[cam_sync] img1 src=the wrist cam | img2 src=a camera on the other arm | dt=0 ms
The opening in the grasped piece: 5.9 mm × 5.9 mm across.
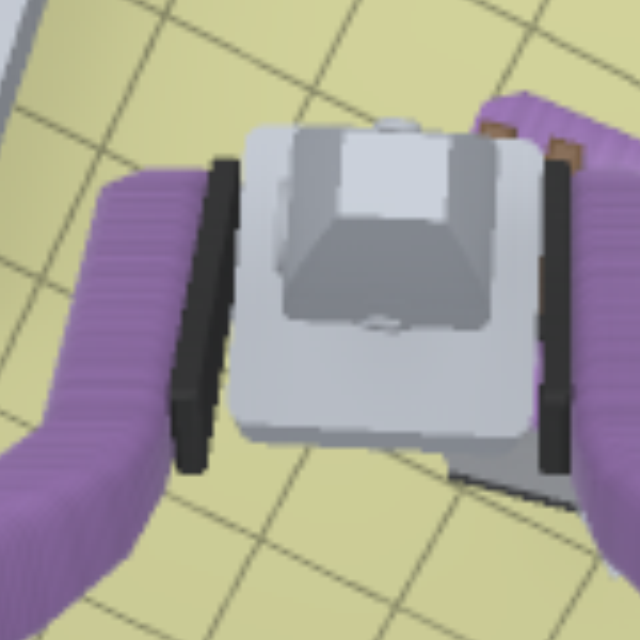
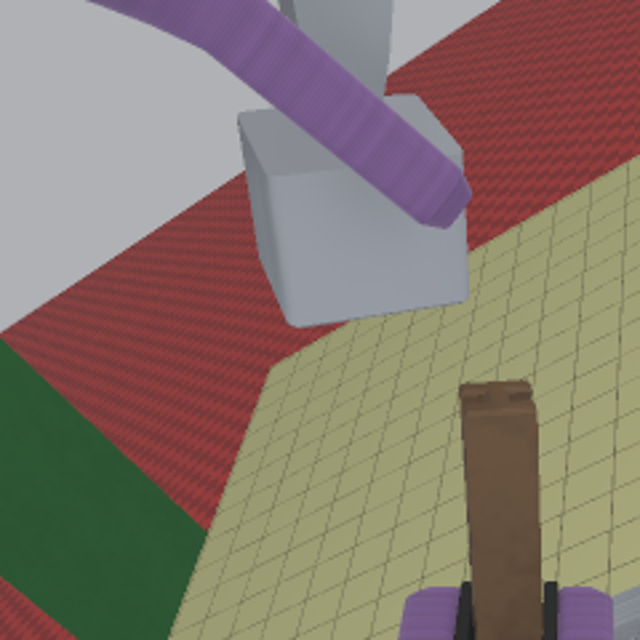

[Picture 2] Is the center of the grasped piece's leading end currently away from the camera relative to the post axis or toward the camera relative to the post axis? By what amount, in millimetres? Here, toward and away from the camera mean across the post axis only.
away, 3.8 mm
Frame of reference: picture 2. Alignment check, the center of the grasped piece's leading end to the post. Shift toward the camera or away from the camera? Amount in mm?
toward, 3.8 mm
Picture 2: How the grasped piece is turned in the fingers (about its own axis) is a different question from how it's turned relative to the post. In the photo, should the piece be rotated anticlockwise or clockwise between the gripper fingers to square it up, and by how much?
It should be rotated 2° anticlockwise between the fingers.
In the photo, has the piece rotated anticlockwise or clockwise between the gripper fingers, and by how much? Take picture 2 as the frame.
It has rotated 2° clockwise between the fingers.
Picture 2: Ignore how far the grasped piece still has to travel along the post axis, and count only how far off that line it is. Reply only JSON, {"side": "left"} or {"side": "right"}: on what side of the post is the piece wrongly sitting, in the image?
{"side": "left"}
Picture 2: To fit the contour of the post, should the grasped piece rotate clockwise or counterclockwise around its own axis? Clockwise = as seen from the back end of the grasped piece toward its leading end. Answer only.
clockwise
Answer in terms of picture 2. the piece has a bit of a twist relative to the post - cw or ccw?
ccw
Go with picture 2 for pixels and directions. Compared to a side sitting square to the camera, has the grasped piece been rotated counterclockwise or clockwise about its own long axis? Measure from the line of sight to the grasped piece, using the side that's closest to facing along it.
counterclockwise
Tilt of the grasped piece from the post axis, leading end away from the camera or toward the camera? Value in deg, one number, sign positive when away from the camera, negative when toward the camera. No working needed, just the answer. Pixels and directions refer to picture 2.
4
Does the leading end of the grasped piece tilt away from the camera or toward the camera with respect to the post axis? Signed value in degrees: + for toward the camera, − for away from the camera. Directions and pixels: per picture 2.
-4
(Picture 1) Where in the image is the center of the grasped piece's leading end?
(385, 311)
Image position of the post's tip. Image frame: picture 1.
(519, 181)
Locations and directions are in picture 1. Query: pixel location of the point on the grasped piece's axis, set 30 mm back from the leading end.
(392, 203)
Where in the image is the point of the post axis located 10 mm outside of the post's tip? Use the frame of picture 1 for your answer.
(517, 139)
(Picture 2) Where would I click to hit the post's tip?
(497, 394)
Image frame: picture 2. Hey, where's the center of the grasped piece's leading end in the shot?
(362, 279)
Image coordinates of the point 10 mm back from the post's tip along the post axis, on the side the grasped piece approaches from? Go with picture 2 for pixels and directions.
(491, 265)
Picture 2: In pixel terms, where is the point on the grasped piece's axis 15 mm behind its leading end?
(339, 64)
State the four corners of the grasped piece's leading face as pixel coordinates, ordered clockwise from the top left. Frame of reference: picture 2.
(257, 256), (425, 233), (473, 303), (290, 332)
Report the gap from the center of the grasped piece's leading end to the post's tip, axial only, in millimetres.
8.0 mm
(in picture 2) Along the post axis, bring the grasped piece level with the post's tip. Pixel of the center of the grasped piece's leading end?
(372, 380)
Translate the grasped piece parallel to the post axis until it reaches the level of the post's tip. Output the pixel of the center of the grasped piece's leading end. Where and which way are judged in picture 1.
(395, 335)
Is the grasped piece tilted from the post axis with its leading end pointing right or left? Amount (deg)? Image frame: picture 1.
left, 4°
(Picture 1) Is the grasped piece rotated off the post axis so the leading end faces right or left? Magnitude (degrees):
left, 4°
